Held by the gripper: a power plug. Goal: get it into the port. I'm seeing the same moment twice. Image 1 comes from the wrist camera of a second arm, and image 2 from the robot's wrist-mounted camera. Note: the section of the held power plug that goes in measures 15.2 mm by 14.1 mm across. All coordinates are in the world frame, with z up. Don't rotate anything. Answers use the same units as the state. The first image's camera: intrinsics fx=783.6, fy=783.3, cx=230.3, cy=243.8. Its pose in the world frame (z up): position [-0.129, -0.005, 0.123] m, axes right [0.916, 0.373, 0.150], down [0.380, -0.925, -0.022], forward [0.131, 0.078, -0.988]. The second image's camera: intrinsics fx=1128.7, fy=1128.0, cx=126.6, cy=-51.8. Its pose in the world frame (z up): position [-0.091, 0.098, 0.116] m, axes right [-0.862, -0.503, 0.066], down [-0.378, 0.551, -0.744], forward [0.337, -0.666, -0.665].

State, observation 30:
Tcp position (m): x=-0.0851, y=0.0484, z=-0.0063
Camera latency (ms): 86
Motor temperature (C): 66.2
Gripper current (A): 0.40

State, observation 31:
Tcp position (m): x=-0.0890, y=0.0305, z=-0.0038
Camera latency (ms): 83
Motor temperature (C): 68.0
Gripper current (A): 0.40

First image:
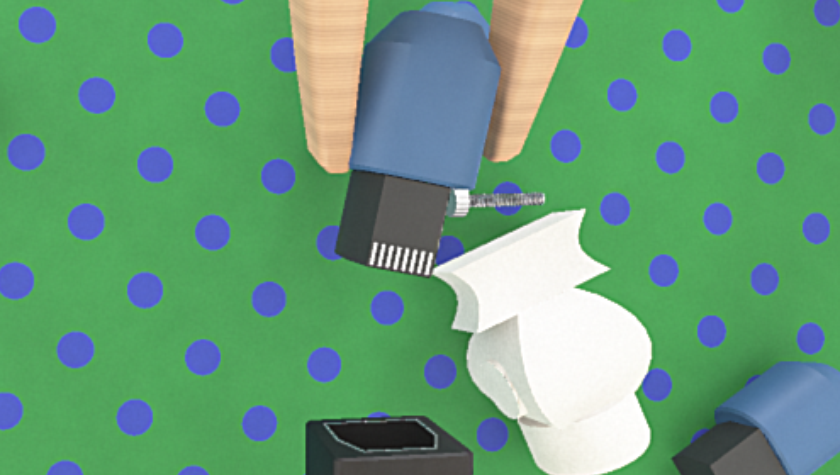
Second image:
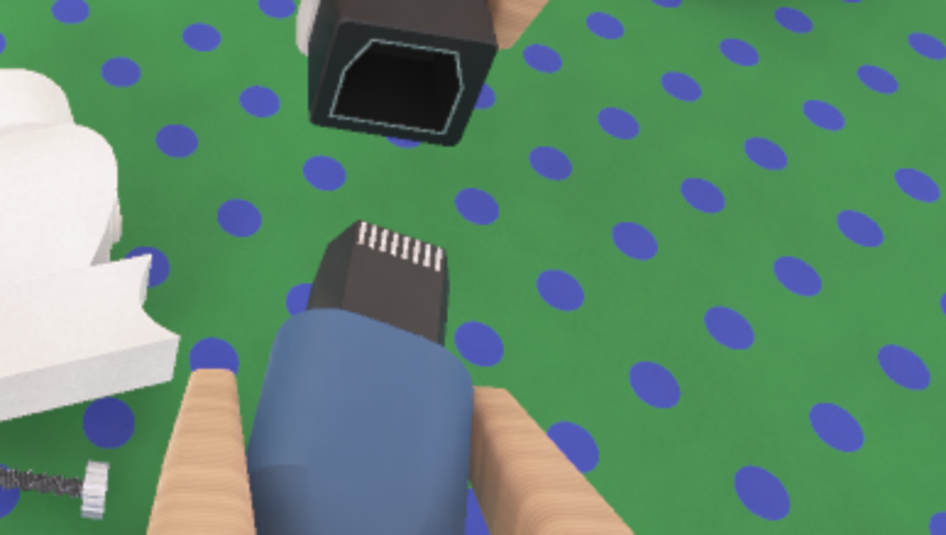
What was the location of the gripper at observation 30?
x=-0.0851, y=0.0484, z=-0.0063
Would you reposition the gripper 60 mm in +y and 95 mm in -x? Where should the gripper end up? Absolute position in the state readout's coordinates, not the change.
x=-0.1840, y=0.0905, z=-0.0038
